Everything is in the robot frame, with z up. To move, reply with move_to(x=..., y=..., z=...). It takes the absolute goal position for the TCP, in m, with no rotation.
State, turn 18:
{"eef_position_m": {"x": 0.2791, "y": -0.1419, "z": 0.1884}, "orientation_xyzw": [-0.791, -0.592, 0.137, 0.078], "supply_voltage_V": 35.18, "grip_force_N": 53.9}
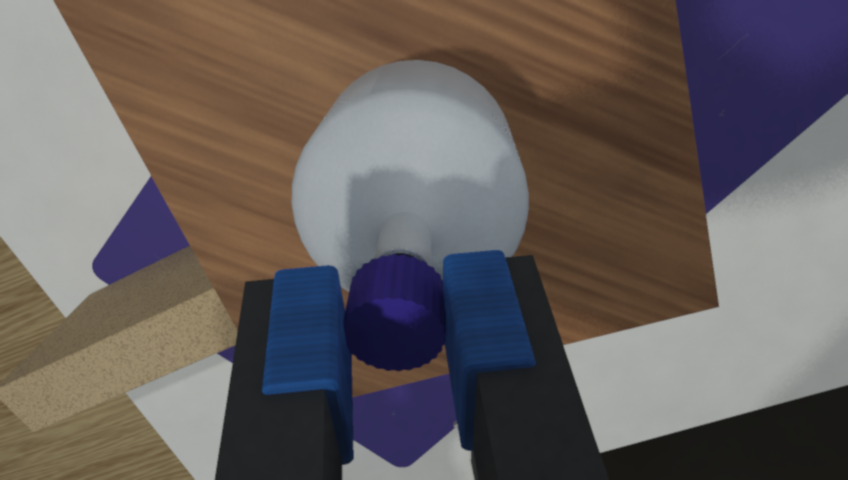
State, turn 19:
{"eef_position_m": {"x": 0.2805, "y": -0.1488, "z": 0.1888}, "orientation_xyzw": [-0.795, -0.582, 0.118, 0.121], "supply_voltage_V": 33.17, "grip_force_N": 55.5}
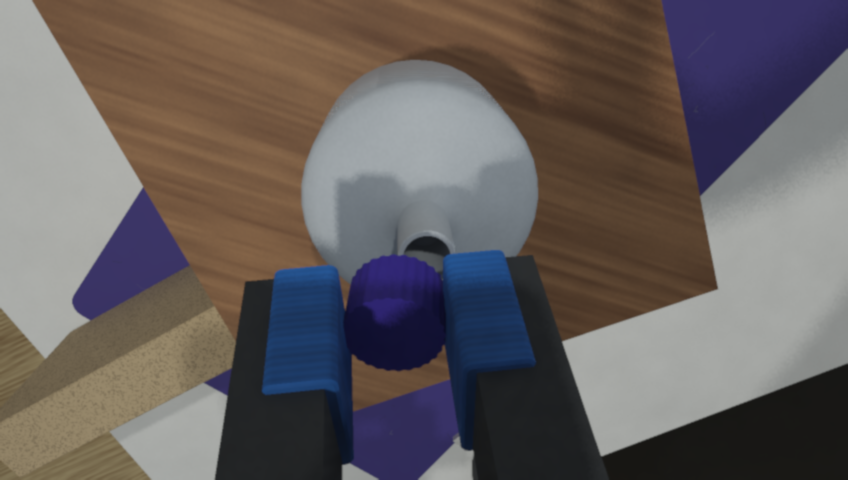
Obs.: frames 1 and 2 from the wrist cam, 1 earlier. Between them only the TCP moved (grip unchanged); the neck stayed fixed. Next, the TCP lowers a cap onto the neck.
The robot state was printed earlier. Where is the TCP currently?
{"x": 0.2805, "y": -0.1488, "z": 0.1888}
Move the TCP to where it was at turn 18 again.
move_to(x=0.2791, y=-0.1419, z=0.1884)
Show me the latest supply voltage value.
33.17 V
